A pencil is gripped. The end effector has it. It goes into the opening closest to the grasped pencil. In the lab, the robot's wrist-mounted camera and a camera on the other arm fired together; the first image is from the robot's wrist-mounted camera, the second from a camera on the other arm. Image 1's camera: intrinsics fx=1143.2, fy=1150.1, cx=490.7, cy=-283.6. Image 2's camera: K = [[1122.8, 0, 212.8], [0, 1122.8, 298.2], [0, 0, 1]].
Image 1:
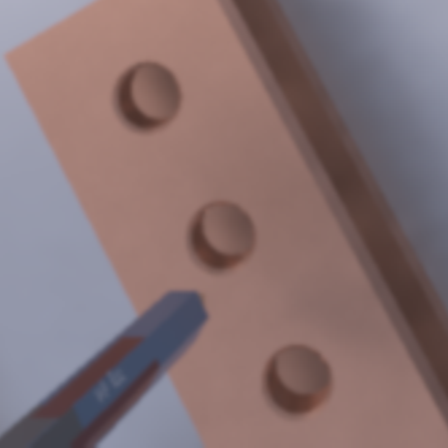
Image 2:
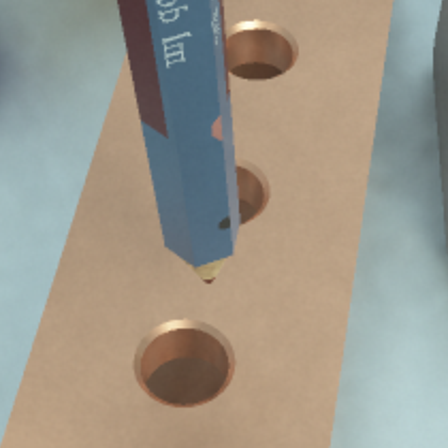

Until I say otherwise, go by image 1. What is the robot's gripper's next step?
Tilt the pencil's tail end 6 degrees down in the image, pivoting on its leading end. Move the pencil 5.0 mm up in the image. Then push it straight in.
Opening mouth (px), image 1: (220, 238)
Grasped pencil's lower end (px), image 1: (202, 296)
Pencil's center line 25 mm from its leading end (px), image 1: (146, 350)
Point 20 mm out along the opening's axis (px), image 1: (184, 285)
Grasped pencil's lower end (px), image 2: (208, 281)
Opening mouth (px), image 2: (184, 362)
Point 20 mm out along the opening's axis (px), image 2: (177, 263)
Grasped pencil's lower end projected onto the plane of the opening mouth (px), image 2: (210, 333)
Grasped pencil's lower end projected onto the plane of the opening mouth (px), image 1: (221, 269)

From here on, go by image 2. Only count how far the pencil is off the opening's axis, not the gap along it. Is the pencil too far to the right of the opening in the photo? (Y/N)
Y

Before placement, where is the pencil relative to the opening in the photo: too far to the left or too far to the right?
It's too far to the right.
